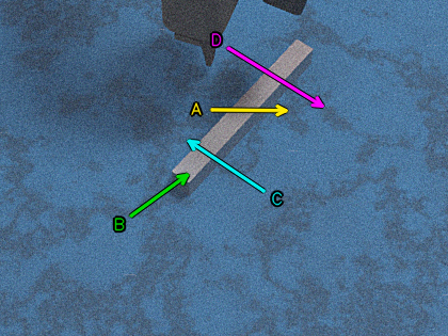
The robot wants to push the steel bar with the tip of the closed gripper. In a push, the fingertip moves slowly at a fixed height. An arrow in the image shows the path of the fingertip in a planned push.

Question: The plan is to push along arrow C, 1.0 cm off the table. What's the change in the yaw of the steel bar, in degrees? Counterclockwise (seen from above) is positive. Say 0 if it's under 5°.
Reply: -20
